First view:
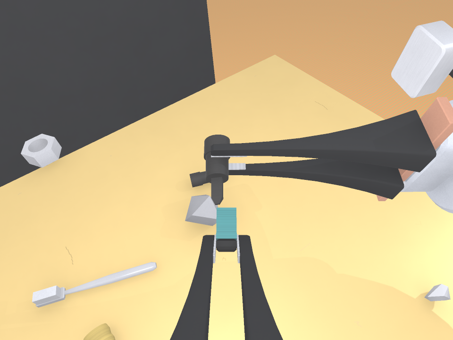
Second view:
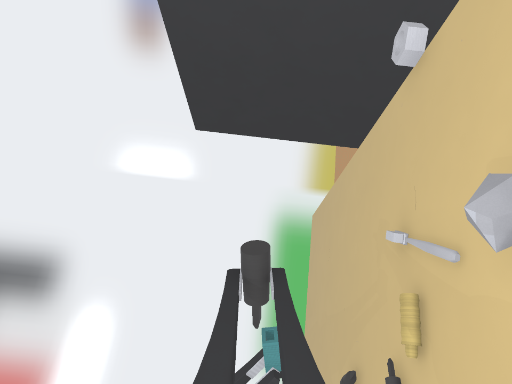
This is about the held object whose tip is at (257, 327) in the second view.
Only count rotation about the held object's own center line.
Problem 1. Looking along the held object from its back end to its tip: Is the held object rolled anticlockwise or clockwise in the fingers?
Clockwise
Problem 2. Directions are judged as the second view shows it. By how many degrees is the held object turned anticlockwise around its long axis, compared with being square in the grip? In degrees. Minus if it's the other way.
-12
